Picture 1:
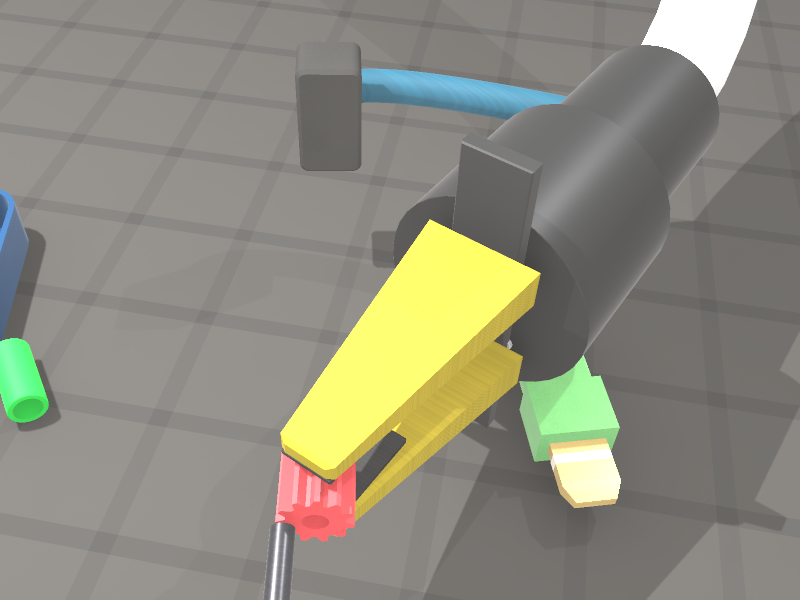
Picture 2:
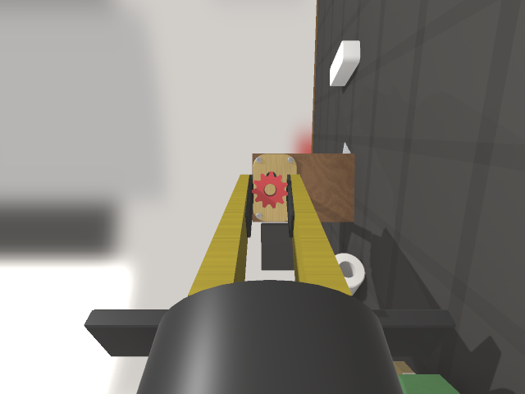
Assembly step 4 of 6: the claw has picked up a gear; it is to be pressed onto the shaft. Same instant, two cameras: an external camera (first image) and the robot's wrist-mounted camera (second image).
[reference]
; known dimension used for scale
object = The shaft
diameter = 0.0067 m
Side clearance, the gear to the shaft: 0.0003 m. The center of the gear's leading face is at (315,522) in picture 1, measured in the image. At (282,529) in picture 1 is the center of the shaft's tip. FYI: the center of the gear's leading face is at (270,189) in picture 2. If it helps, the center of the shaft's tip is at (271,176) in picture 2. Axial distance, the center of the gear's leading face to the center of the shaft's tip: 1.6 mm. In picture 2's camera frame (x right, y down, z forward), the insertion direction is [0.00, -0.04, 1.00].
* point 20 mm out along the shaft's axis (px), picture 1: (288,463)
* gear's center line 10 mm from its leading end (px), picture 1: (317,488)
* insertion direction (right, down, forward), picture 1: [0.02, 0.72, -0.69]
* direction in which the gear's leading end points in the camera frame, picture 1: [0.02, 0.72, -0.69]
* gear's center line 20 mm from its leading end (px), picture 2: (270,190)
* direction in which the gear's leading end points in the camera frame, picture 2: [0.00, -0.04, 1.00]
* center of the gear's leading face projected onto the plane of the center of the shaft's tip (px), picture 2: (270,189)
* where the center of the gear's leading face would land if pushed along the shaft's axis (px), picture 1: (314,527)
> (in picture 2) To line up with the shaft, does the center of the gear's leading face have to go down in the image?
no
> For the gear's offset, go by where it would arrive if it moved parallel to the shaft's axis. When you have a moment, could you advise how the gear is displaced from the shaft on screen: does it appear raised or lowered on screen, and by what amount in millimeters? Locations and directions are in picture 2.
Lowered, 8.3 mm
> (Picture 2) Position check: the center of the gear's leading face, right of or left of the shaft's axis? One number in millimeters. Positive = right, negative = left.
-0.7
